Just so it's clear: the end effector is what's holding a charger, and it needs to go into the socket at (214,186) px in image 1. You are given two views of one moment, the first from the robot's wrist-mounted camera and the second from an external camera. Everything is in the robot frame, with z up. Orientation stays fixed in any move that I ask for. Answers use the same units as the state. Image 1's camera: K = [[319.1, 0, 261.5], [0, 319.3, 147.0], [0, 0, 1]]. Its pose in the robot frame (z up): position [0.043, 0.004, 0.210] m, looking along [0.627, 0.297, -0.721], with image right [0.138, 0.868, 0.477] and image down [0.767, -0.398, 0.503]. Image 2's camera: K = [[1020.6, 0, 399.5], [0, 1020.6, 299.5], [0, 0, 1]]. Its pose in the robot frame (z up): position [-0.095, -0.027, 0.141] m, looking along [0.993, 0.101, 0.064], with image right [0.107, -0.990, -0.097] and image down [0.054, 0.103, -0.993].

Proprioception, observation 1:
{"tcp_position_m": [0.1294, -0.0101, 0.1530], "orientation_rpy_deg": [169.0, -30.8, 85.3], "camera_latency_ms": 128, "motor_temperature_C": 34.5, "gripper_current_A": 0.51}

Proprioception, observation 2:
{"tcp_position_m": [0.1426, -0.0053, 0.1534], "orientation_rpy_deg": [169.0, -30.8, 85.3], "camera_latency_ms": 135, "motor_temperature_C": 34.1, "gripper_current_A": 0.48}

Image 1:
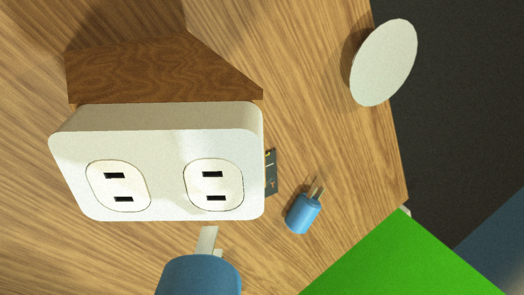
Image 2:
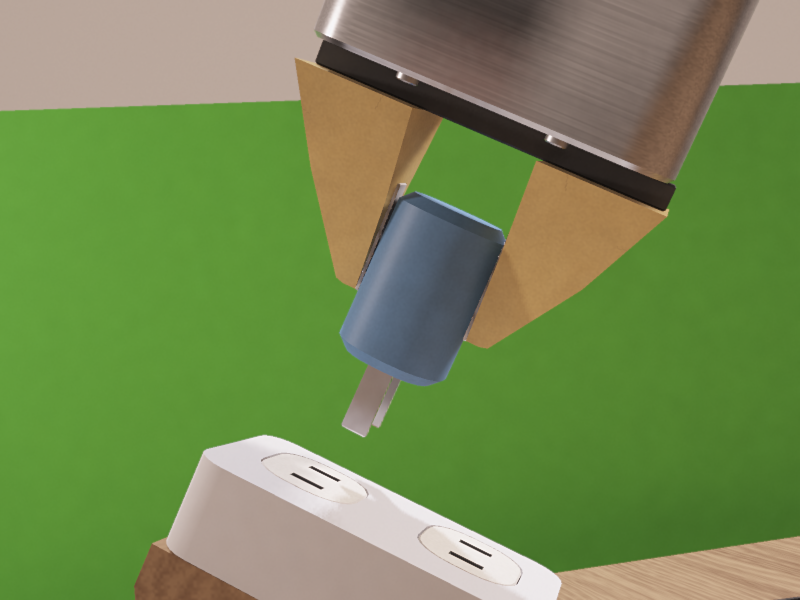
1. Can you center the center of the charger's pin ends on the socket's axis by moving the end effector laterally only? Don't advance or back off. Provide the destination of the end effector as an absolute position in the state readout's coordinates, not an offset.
[0.1255, -0.0023, 0.1539]

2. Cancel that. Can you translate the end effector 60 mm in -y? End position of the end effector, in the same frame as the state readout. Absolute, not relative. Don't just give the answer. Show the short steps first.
Now at [0.1426, -0.0053, 0.1534]
Move by [0.0000, -0.0600, 0.0000]
x: 0.1426 + 0.0000 = 0.1426
y: -0.0053 - 0.0600 = -0.0653
z: 0.1534 + 0.0000 = 0.1534
Final answer: [0.1426, -0.0653, 0.1534]
